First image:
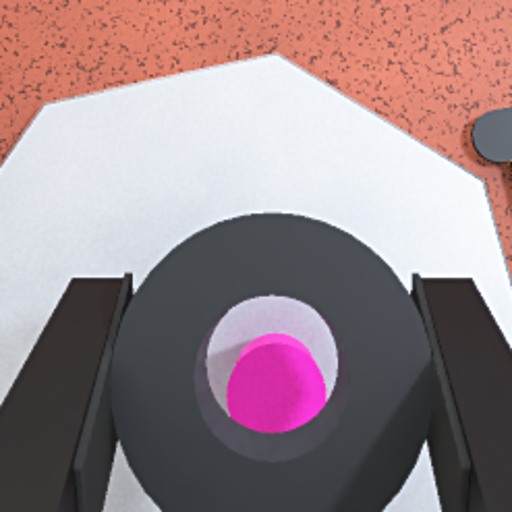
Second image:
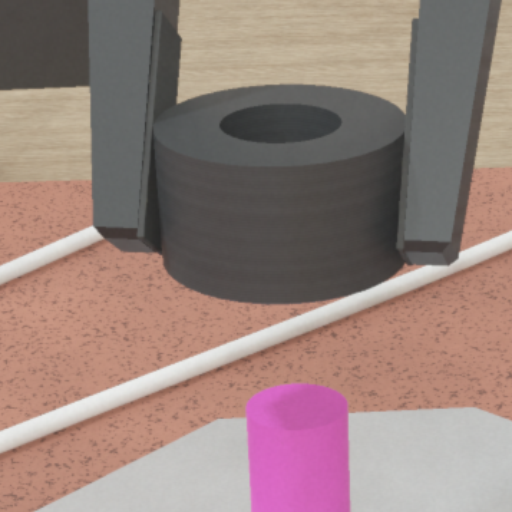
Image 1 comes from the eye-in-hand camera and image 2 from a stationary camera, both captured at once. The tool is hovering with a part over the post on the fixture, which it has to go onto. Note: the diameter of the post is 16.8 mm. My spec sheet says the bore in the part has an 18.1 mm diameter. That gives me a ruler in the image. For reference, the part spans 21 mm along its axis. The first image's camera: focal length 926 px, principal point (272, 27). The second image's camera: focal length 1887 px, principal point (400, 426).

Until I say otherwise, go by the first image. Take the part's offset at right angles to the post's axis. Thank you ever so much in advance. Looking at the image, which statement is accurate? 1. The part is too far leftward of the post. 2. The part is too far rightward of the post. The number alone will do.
1
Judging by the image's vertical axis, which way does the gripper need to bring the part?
Down
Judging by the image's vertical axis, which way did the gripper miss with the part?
Up
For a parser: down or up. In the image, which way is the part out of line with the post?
up
